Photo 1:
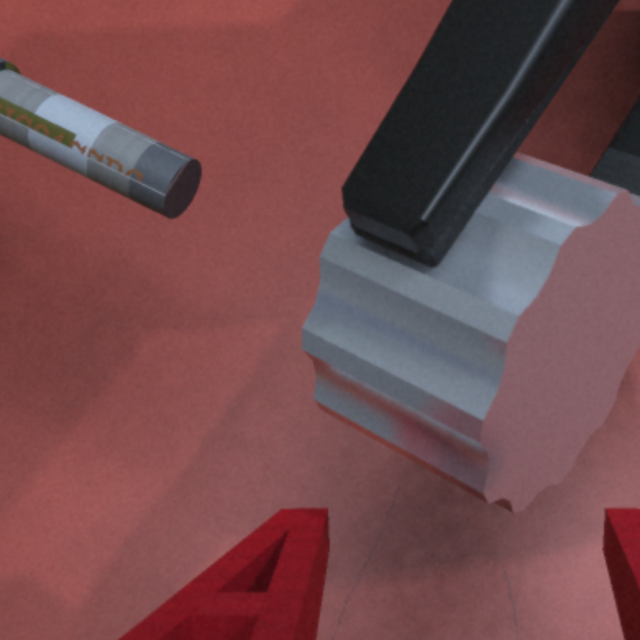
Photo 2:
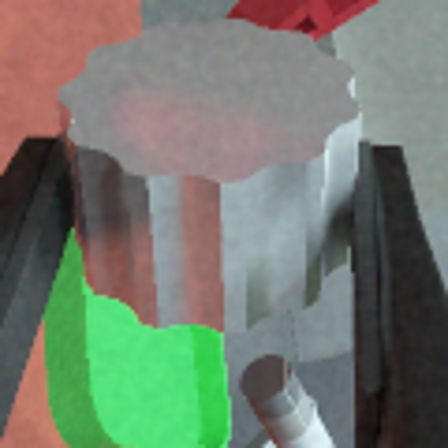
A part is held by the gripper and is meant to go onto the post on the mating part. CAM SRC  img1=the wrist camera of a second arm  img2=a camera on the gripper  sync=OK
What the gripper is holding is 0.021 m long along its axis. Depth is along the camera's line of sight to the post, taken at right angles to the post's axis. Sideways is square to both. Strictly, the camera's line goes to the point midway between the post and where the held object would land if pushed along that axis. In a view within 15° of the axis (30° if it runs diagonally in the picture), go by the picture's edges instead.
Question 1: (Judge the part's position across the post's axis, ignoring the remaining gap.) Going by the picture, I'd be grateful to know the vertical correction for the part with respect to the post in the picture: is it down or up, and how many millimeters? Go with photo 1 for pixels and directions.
Down, 2 mm
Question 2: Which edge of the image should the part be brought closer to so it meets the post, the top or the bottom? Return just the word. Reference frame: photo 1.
bottom
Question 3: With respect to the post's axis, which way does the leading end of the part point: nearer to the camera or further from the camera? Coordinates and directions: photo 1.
further
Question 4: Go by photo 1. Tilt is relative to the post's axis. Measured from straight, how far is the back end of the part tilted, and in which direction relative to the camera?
20°, toward the camera
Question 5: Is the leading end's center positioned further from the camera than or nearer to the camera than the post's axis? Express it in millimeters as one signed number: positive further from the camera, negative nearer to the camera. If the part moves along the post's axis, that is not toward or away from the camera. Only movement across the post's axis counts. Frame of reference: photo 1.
-4
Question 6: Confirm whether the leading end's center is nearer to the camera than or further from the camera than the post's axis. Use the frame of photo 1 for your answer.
nearer
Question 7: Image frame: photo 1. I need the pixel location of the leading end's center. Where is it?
[410, 280]
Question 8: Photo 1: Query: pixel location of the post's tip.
[183, 189]
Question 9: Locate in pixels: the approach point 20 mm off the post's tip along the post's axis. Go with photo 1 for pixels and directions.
[329, 260]
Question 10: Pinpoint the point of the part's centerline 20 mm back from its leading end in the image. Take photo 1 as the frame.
[566, 350]
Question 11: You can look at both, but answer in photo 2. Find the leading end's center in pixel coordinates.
[217, 233]
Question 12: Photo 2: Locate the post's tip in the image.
[265, 377]
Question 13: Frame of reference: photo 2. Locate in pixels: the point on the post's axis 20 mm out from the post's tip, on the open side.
[213, 290]
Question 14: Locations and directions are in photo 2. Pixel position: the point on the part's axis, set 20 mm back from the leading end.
[212, 101]
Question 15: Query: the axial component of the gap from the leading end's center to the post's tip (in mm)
30 mm
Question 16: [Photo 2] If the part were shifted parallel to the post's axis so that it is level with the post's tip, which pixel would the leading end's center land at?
[295, 373]
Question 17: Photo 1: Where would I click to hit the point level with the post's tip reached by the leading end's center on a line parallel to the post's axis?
[176, 167]
